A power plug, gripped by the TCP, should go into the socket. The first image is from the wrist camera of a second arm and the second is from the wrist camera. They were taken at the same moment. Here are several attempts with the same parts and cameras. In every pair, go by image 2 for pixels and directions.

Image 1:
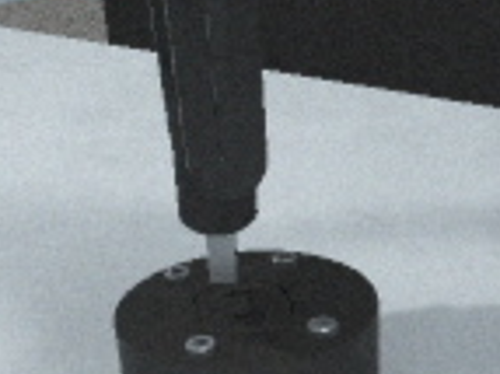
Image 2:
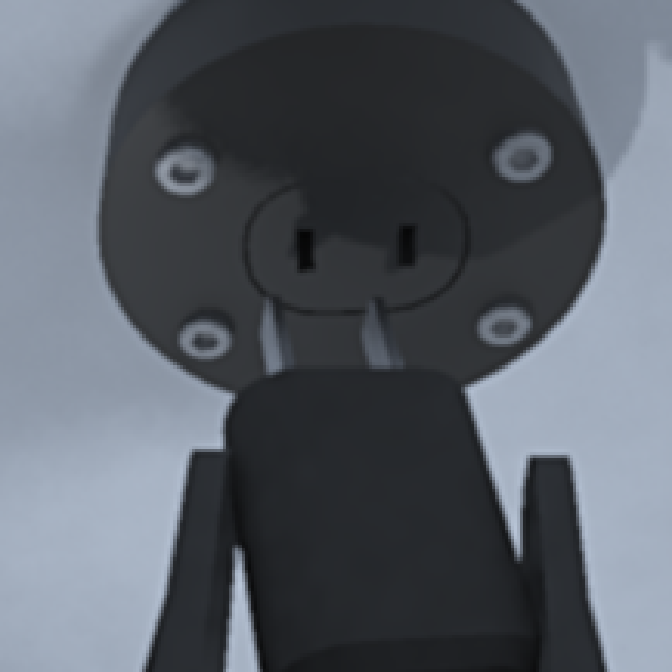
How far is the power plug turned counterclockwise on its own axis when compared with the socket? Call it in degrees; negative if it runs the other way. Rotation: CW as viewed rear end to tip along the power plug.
-11
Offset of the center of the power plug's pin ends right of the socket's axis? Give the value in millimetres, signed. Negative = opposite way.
-4.9
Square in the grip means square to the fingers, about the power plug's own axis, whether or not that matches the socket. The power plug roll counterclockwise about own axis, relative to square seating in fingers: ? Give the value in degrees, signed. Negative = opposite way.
-11
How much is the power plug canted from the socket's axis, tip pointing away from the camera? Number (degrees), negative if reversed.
0
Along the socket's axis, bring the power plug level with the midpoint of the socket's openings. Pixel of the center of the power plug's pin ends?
[319, 269]

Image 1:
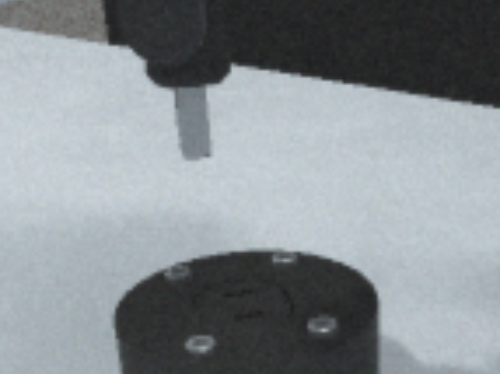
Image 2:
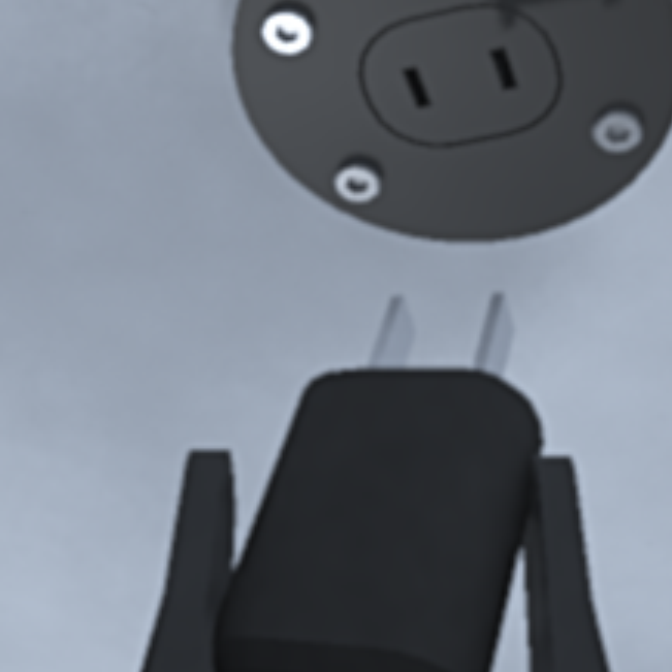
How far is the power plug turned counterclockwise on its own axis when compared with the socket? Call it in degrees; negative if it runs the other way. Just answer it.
-3
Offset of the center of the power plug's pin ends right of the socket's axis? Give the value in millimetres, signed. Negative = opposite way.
2.2
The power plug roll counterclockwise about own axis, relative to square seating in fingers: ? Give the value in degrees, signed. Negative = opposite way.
17
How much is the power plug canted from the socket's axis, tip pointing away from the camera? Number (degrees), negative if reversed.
-2
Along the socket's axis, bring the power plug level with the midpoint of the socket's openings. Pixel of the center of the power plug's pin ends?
[471, 122]

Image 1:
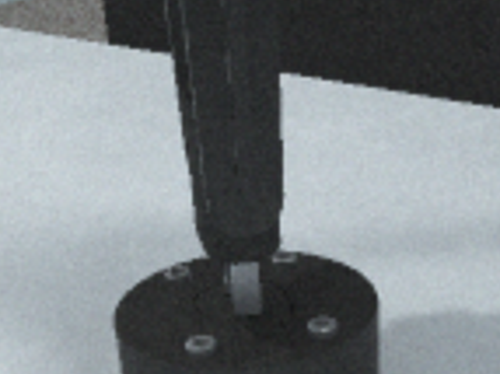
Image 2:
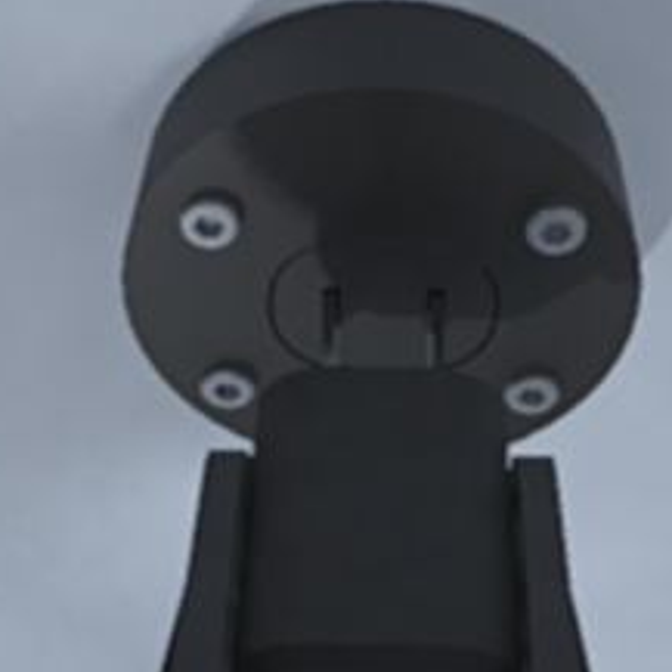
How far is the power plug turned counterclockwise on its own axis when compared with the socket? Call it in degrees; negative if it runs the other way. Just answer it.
0
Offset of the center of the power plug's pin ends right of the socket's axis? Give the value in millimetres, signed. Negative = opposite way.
0.0
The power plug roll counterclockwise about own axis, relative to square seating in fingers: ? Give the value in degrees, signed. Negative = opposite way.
0
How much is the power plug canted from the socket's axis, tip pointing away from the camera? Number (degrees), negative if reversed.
0
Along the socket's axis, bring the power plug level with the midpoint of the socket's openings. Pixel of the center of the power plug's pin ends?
[383, 310]

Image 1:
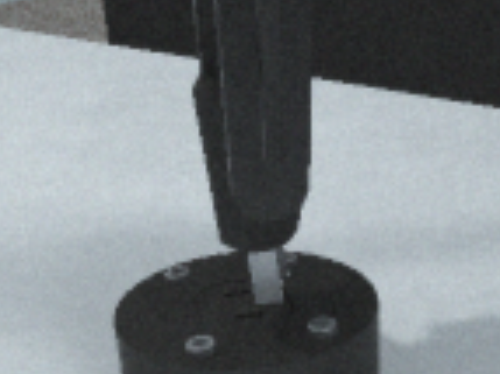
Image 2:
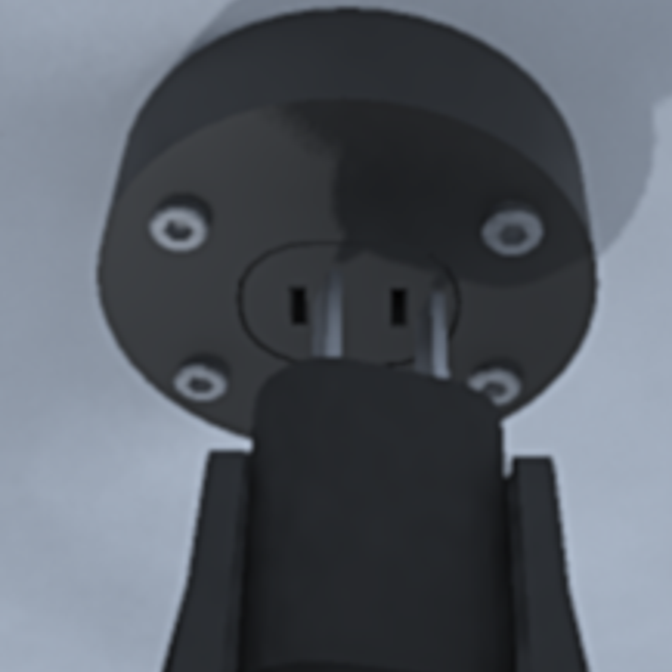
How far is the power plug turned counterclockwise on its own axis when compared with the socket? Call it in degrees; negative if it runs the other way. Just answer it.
-18
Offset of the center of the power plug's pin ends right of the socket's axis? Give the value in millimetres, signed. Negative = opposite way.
3.7
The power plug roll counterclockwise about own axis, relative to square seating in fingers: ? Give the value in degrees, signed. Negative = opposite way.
-18
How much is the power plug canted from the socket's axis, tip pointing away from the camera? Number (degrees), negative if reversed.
-5
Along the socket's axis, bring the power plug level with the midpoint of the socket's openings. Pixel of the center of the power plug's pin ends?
[379, 269]

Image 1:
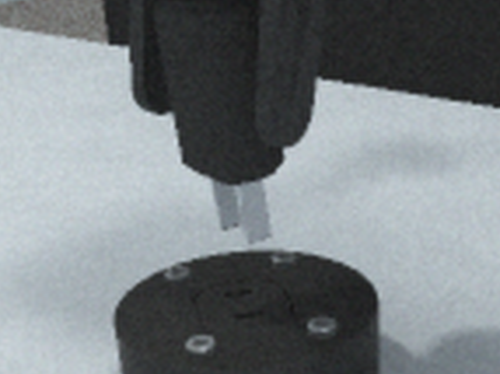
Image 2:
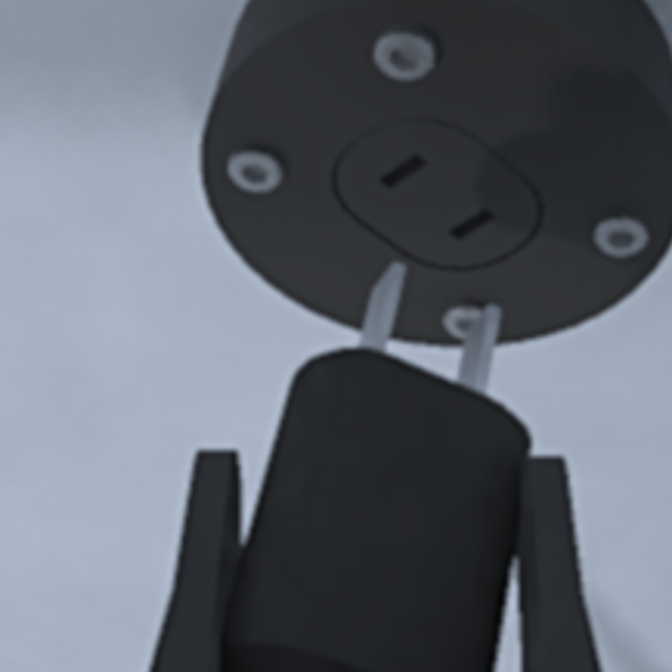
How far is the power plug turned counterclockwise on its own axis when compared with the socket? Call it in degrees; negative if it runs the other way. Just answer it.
19
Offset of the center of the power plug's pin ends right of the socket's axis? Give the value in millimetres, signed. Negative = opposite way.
1.2
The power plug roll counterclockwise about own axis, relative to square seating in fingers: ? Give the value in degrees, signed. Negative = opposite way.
-23
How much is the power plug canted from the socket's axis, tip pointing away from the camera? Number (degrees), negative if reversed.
-2
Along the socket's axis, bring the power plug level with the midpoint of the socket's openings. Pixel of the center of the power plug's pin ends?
[448, 192]

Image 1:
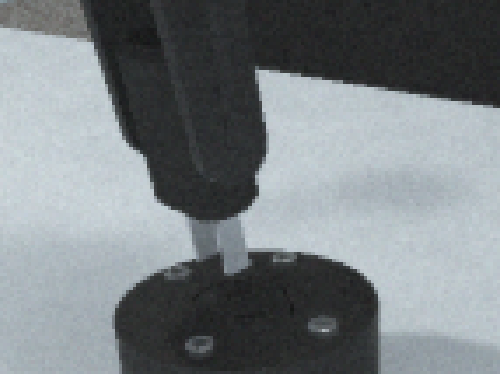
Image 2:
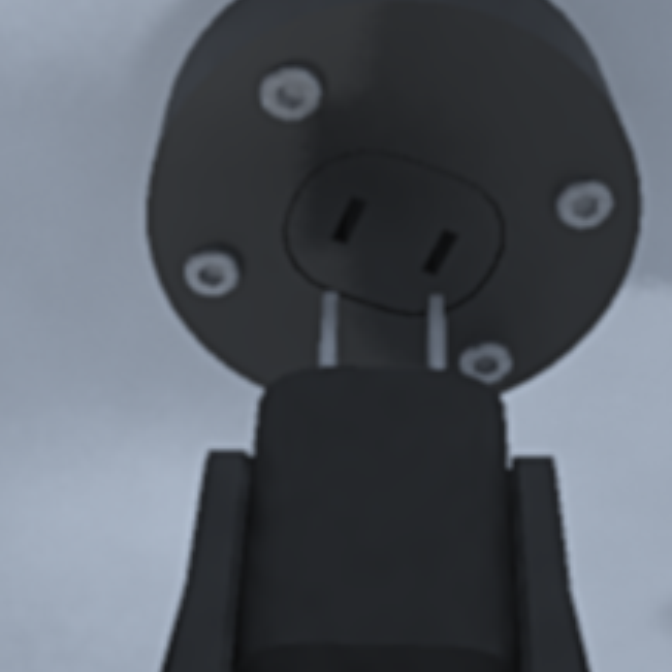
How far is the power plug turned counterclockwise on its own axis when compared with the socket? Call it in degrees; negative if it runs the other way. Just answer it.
23
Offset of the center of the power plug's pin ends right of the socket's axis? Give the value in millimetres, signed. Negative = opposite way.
-2.0
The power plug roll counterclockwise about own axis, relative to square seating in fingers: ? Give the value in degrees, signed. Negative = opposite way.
0
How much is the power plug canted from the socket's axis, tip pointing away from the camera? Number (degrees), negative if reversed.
-7
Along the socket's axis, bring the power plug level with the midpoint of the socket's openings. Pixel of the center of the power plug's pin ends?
[380, 259]
